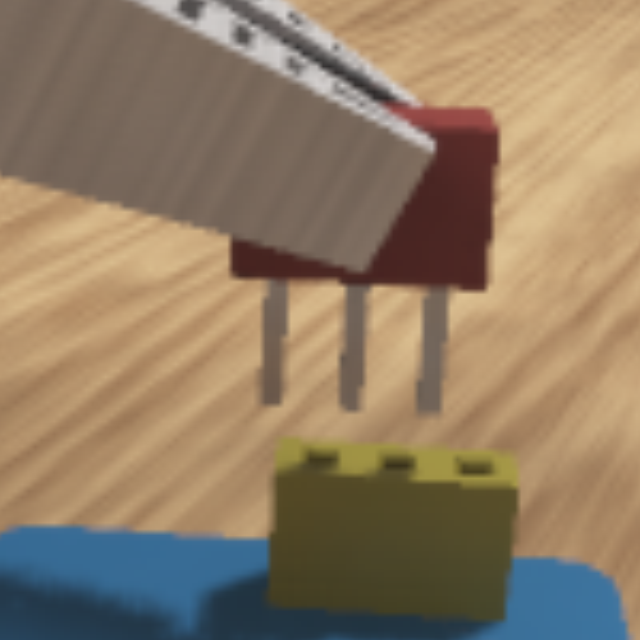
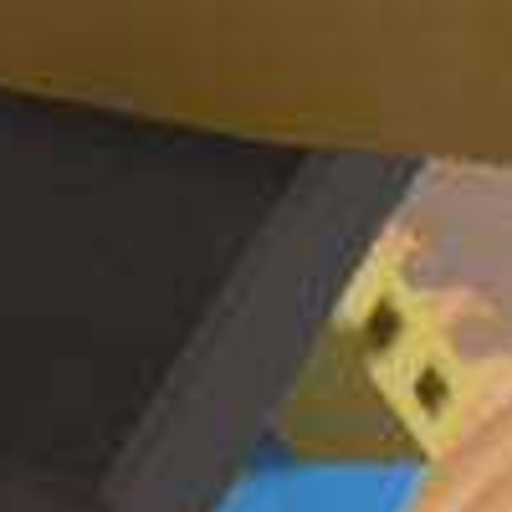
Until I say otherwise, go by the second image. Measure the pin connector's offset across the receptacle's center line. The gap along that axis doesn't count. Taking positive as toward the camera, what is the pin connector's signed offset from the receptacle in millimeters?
+3.2 mm
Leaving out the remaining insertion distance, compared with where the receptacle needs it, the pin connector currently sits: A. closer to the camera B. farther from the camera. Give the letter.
A
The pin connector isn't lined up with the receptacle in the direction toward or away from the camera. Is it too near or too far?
Too near
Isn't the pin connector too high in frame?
Yes
